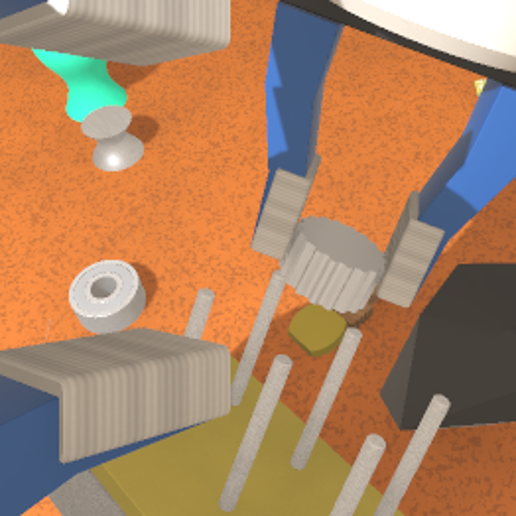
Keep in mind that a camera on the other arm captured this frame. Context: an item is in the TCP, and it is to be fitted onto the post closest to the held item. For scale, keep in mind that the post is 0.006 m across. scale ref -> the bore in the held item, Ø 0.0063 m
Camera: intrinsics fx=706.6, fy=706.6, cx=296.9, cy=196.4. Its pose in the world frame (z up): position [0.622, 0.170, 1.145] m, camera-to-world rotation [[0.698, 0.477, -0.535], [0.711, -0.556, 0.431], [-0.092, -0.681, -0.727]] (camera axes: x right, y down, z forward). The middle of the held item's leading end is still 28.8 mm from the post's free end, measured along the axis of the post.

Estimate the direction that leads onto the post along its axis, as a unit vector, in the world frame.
[0.00, -0.56, -0.83]
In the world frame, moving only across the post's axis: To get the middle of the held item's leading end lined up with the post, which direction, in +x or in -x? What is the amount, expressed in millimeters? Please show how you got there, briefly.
Move right ≈ -2.2 mm, along [0.86, 0.42, -0.28]
Move away from the camera ≈ -3.3 mm, along [-0.51, 0.71, -0.48]
x: -2.2 × 0.86 + -3.3 × -0.51 = -0.2 mm
=> -x, 0.2 mm
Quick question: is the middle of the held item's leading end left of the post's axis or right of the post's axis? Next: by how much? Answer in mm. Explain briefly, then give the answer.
Leading end at [322, 282], post at [284, 359]
Gap along the axis ≈ 28.8 mm
Pushed straight on, it lands at [292, 356]
Its miss has a component of 6.9 px right
Scale that way ≈ 3.13 px/mm
Offset = 6.9 / 3.13 = 2.2 mm
=> Right, 2.2 mm
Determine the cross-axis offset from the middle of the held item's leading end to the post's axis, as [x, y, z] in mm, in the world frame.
[-0.2, -3.3, 2.2]
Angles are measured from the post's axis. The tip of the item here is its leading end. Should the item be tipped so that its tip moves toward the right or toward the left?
Its tip should move toward the right.
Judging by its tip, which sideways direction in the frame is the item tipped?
Left
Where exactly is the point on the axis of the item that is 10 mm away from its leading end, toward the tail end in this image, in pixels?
[336, 256]
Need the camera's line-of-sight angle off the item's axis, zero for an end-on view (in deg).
63°
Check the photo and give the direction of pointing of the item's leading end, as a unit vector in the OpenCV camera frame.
[-0.41, 0.84, 0.36]
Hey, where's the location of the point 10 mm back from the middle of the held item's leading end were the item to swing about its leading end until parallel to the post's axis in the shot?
[333, 255]
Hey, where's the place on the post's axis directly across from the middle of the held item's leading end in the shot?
[313, 284]
